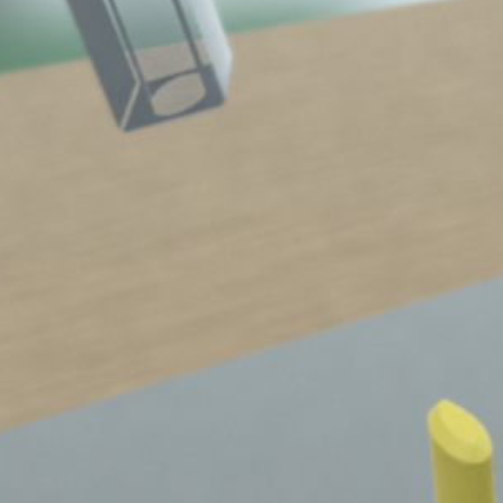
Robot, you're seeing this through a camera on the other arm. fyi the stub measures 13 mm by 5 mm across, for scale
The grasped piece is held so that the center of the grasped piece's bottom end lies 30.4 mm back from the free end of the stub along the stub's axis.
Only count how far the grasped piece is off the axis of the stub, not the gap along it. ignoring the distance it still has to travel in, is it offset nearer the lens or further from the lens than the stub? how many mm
further from the lens, 15.8 mm
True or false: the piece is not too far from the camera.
False
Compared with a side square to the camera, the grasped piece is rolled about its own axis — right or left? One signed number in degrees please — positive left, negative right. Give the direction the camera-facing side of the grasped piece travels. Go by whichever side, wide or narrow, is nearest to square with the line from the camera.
9
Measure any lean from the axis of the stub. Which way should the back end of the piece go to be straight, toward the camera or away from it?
Away from the camera, by 2°.
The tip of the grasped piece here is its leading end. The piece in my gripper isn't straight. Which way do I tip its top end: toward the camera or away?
Away from the camera.
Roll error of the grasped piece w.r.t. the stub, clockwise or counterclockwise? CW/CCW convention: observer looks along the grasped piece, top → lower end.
Clockwise
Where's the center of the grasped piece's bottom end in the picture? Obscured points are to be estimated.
(179, 93)
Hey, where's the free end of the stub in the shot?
(457, 421)
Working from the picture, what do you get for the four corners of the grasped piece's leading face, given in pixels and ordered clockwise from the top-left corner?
(138, 83), (233, 56), (226, 105), (119, 135)
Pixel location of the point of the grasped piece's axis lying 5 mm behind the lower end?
(160, 42)
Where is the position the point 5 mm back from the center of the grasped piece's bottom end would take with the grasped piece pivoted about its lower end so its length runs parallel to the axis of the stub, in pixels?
(170, 39)
